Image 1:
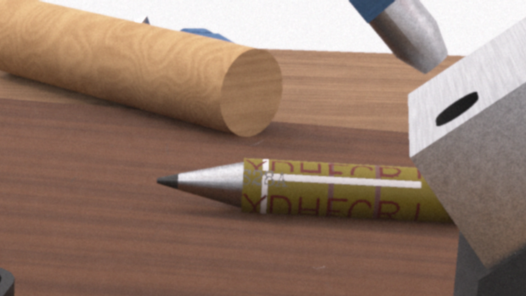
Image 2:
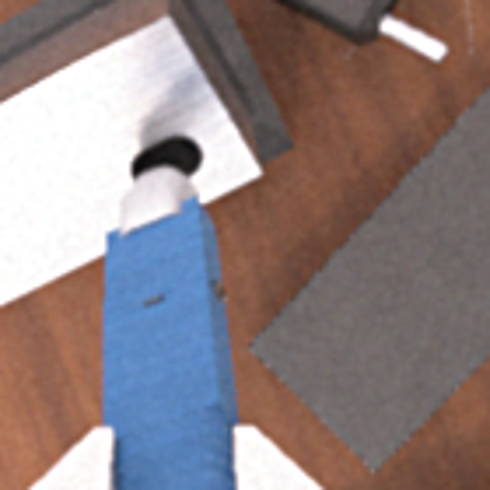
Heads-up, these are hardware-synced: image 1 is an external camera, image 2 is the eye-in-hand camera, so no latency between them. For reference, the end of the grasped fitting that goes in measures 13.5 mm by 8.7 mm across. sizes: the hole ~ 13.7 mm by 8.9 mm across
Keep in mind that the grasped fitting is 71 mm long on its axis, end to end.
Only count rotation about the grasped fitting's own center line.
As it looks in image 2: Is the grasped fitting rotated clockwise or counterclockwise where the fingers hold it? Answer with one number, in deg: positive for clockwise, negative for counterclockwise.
-23.8

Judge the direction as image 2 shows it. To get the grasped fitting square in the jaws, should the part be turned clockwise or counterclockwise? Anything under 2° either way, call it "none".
clockwise

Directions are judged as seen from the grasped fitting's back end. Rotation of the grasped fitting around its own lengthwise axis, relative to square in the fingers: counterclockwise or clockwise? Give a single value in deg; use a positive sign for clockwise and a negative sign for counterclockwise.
-23.8

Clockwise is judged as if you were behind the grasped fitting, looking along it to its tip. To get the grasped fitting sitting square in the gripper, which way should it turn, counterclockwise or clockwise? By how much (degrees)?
23.8° clockwise
